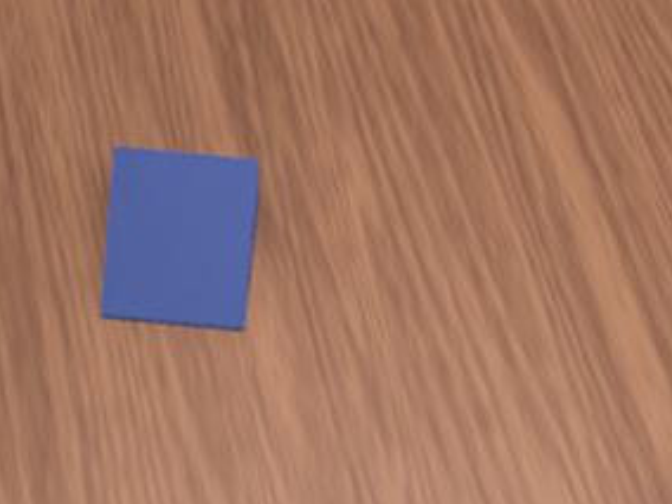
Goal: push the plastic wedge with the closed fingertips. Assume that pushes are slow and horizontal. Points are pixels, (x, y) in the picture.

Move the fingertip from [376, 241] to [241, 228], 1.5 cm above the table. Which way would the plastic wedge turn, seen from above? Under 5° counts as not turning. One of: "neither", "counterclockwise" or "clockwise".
neither
